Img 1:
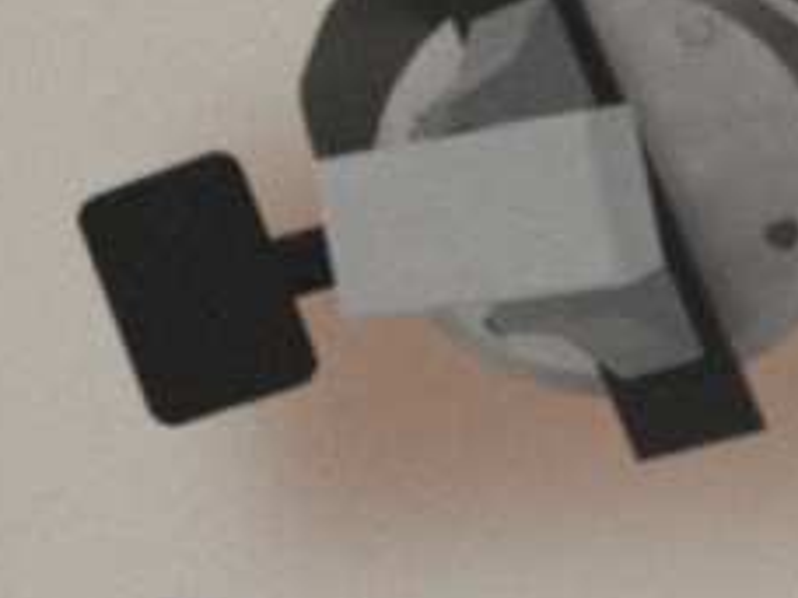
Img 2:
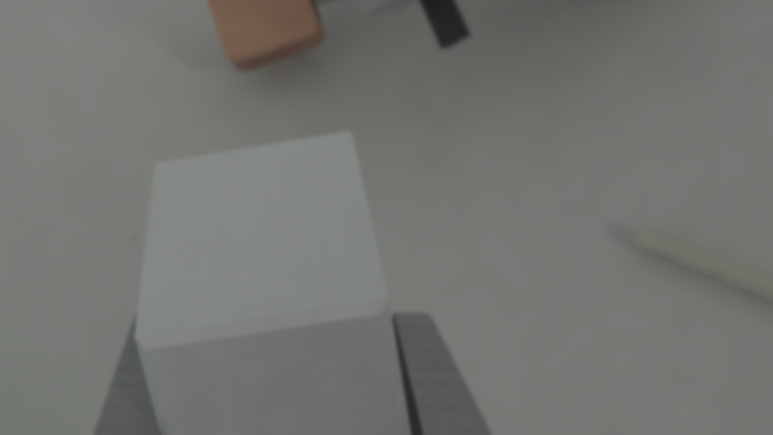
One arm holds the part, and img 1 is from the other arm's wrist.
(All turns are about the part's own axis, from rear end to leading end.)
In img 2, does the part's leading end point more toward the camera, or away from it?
Away

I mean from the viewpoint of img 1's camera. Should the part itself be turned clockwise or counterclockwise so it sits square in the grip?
Counterclockwise
